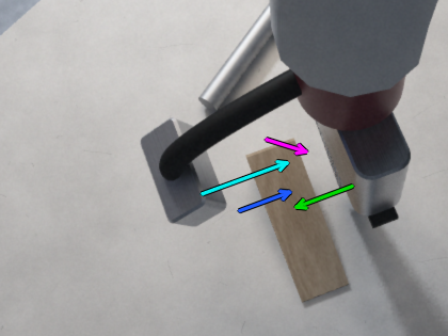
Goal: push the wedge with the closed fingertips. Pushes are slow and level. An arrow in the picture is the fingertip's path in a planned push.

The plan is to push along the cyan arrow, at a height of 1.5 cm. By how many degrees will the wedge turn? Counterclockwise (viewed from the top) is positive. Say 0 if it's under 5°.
-32
